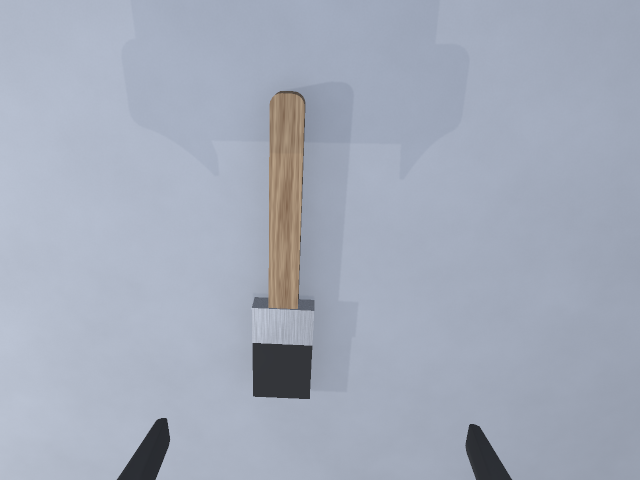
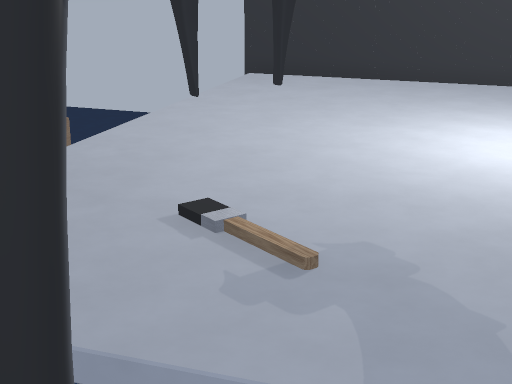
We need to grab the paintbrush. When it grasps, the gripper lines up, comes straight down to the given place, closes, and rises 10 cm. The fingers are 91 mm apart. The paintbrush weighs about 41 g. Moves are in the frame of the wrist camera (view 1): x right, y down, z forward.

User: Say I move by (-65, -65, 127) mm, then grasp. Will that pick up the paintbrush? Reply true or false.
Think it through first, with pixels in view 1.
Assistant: Open fingertips: (129, 227) and (285, 230)
Their height above the table: 8 mm
Way in: a finger hits the paintbrush at (285, 239).
Answer: false
